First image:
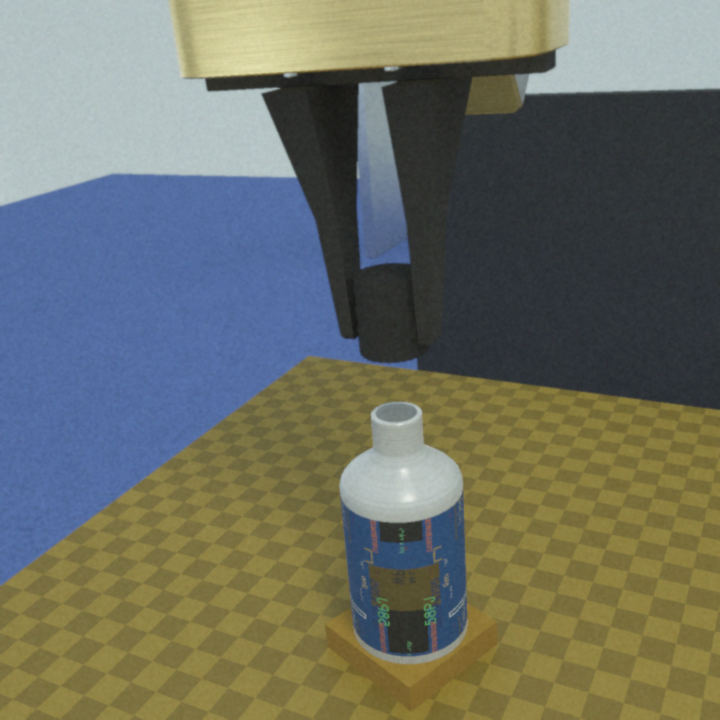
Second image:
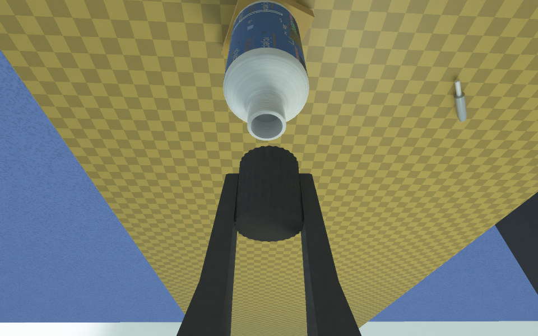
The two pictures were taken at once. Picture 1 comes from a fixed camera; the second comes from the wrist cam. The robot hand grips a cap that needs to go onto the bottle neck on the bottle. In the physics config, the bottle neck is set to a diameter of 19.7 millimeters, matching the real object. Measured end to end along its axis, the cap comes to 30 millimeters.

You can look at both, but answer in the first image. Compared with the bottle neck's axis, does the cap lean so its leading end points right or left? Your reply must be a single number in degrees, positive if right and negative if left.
0.9
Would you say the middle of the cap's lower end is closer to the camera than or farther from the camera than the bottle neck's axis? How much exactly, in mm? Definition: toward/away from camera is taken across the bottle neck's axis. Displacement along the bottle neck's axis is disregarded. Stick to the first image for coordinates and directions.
Closer, 0.3 mm
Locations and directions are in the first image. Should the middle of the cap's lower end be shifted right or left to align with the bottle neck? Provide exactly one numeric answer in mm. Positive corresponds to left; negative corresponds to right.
0.8
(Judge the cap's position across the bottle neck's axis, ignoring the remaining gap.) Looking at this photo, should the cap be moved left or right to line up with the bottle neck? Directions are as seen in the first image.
It should be moved left.
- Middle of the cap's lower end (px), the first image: (394, 349)
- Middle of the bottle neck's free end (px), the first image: (396, 412)
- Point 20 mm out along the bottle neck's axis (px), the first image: (393, 365)
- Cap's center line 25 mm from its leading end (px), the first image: (388, 285)
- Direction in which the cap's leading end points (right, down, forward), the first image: [0.09, 0.91, 0.40]
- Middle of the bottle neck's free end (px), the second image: (266, 126)
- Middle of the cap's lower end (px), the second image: (269, 166)
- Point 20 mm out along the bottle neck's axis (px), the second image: (266, 155)
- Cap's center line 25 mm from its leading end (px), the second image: (269, 215)
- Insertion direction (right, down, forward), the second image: [-0.01, -0.75, 0.66]
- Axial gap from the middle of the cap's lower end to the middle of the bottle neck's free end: 26.5 mm
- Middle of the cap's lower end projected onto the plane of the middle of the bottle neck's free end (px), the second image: (268, 126)
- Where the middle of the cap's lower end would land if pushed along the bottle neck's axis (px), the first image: (398, 412)
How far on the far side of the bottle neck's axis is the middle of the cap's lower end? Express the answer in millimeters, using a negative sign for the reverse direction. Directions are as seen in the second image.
0.0
